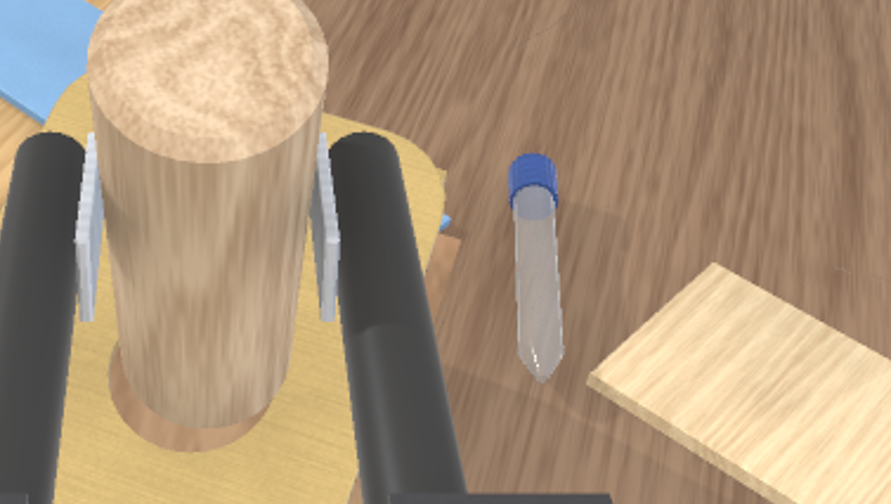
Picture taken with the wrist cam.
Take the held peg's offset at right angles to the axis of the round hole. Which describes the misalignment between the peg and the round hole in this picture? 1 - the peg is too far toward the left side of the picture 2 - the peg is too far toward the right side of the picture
2

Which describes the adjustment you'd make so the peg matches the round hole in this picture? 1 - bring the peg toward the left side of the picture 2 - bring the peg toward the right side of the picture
1

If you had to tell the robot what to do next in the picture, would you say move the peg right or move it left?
I'd say move it left.

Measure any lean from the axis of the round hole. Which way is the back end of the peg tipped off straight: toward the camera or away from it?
The back end is tipped toward the camera.

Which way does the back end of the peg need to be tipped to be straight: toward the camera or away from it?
The back end needs to be tipped away from the camera.

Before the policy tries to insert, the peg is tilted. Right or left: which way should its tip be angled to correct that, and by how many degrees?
Right, 2 degrees

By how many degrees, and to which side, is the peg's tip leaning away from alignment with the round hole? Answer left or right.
2 degrees, left

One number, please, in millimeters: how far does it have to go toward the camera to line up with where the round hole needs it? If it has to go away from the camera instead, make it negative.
-0.8 mm

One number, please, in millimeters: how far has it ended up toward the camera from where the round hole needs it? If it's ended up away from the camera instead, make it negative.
+0.8 mm
